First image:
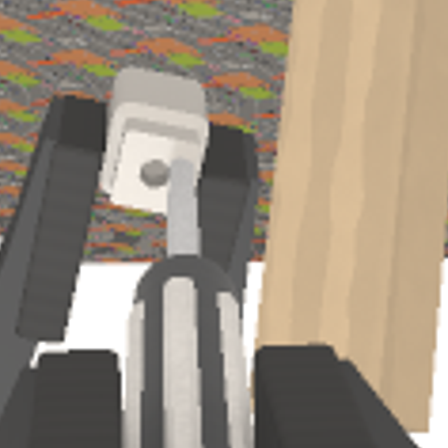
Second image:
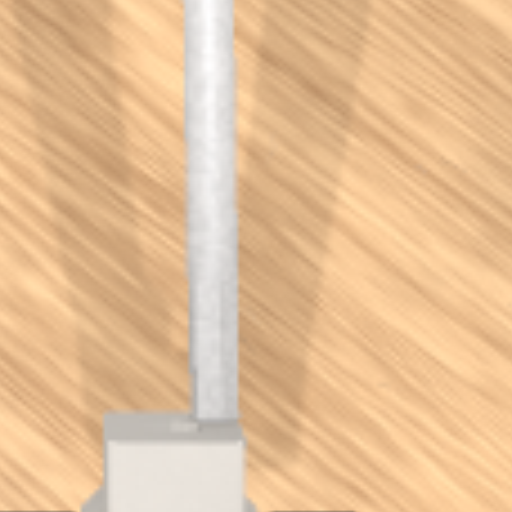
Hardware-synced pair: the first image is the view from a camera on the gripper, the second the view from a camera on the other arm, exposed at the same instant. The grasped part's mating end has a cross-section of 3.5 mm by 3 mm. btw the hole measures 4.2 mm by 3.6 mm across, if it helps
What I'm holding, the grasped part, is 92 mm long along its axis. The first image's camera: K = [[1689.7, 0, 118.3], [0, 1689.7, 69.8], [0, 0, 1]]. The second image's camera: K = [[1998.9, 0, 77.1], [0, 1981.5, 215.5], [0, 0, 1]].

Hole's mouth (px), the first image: [154, 173]

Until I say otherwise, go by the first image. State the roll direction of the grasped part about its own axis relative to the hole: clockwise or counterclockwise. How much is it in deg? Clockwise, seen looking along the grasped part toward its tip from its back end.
Unclear from this view: somewhere between 6 deg clockwise and 29 deg counterclockwise. A closer look or another angle would help.

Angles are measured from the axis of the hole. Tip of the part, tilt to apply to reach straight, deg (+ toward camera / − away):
2°
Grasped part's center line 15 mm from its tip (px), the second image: [211, 208]
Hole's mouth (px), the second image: [172, 426]

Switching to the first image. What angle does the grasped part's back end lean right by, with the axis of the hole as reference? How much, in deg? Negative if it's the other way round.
-1
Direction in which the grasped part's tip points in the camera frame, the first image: [0.02, -0.26, 0.96]

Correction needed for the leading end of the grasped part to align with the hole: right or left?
Left

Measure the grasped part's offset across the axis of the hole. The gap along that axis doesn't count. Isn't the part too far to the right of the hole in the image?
Yes
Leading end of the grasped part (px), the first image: [180, 169]
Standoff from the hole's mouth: 0.2 mm
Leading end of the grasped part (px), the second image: [214, 419]
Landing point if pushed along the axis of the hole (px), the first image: [180, 168]
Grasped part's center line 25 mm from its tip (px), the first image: [183, 241]
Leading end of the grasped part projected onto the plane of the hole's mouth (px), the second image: [214, 422]

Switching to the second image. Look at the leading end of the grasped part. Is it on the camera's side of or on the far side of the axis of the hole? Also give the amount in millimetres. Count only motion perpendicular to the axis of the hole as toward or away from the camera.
1.5 mm to the far side

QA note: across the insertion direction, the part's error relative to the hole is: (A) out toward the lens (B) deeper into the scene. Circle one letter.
B
